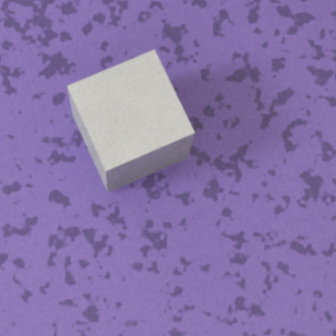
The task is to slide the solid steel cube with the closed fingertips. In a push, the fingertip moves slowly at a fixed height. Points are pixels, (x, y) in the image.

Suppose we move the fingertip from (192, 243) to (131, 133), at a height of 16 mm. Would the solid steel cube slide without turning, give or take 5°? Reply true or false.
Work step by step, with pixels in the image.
In the image, it goes mostly up.
The center of mass is at (130, 123). Projected to the push's height, it's at (130, 128).
The push's line passes through the center of mass.
Pushing up, through the center of mass, slides it with almost no turn.
Answer: true
